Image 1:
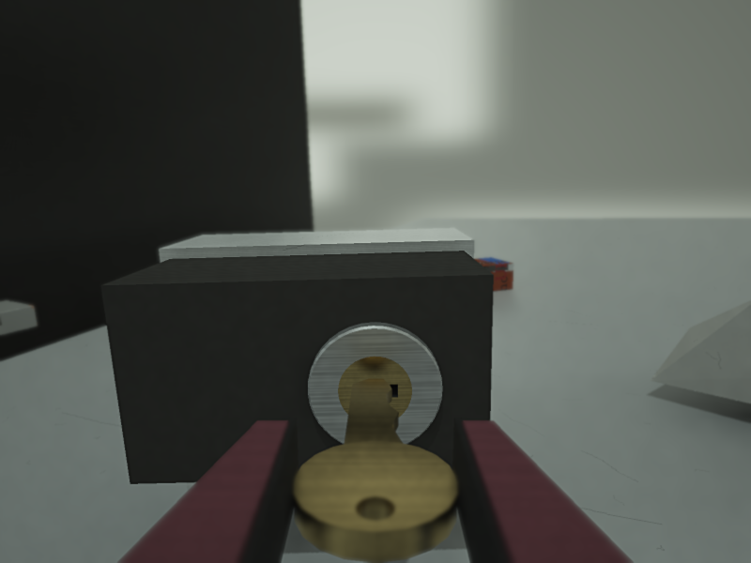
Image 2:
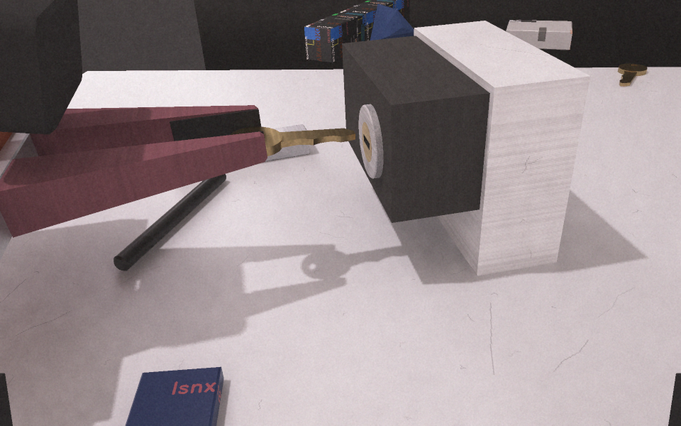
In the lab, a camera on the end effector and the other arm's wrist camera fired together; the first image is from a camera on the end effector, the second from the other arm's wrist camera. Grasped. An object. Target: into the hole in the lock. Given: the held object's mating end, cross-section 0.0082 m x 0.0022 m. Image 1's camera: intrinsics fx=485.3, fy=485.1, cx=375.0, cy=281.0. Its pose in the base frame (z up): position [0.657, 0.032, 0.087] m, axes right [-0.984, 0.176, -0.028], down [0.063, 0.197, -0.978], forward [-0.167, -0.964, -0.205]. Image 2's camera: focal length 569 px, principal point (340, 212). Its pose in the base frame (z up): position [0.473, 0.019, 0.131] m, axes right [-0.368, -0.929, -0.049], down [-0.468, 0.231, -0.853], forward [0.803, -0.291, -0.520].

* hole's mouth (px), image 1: (375, 391)
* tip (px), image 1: (375, 384)
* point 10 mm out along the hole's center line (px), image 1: (375, 416)
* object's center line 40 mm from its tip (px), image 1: (375, 524)
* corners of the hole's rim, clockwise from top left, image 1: (351, 385), (397, 384), (398, 397), (352, 398)
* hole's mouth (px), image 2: (366, 142)
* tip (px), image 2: (354, 135)
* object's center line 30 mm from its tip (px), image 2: (268, 140)
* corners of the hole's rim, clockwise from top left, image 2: (363, 133), (369, 143), (369, 150), (363, 140)
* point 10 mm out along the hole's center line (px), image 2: (339, 145)
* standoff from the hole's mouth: 4.3 mm
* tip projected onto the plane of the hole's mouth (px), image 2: (366, 133)
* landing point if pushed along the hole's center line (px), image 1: (375, 374)
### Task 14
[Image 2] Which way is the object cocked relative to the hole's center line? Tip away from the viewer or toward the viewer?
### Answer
away
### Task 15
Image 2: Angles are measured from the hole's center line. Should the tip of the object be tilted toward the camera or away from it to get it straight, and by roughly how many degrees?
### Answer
Toward the camera, 2°
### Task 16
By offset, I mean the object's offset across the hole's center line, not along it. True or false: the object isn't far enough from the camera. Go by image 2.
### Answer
True
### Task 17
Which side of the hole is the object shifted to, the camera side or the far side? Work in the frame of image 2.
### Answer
The camera side, 1.6 mm.
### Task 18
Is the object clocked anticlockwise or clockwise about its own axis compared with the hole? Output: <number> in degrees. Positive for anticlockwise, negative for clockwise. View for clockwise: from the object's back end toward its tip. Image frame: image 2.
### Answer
-2
